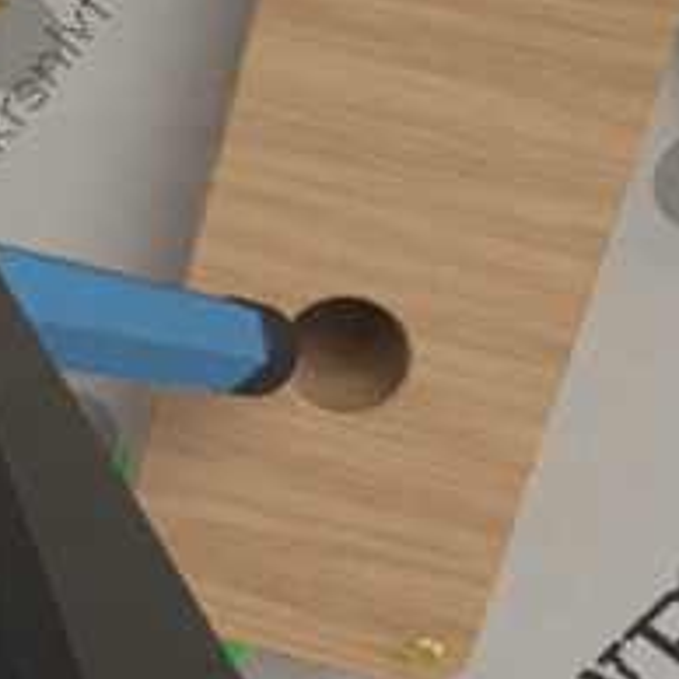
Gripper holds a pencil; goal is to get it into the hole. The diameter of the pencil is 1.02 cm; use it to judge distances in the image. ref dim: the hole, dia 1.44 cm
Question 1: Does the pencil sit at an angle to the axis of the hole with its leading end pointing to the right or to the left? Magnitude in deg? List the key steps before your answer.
Leading end at (257, 350)
50 mm back along its center line: (45, 310)
If it were straight, that would be at (255, 579)
The difference has a component of 198.5 px to the left
At about 11.84 px/mm, that's 198.5 / 11.84 = 16.8 mm
Its rear end leans asin(16.8 / 50) = 20° that way, so its leading end points to the right
Answer: 20° right

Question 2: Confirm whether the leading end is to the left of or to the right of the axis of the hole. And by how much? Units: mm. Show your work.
Leading end at (257, 350), hole at (344, 357)
Gap along the axis ≈ 11.5 mm
Pushed straight in, it lands at (257, 311)
Its miss has a component of 84.3 px to the left
Scale that way ≈ 8.99 px/mm
Offset = 84.3 / 8.99 = 9.4 mm
Answer: 9.4 mm left

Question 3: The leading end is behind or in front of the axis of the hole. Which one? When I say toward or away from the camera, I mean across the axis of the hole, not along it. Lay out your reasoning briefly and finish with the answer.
Leading end at (257, 350), hole at (344, 357)
Gap along the axis ≈ 11.5 mm
Pushed straight in, it lands at (257, 311)
Its miss has a component of 48.4 px toward the viewer
Scale that way ≈ 8.19 px/mm
Offset = 48.4 / 8.19 = 5.9 mm
Answer: in front

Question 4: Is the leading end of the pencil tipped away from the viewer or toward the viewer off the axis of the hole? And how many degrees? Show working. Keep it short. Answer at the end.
Leading end at (257, 350)
50 mm back along its center line: (45, 310)
If it were straight, that would be at (255, 579)
The difference has a component of 232.2 px toward the viewer
At about 10.81 px/mm, that's 232.2 / 10.81 = 21.5 mm
Its rear end leans asin(21.5 / 50) = 25° that way, so its leading end points away from the viewer
Answer: 25° away

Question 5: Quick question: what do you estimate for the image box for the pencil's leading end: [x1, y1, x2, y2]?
[221, 312, 293, 388]

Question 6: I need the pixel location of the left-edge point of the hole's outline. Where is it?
(279, 359)

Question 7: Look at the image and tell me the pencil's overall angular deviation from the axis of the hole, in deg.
33
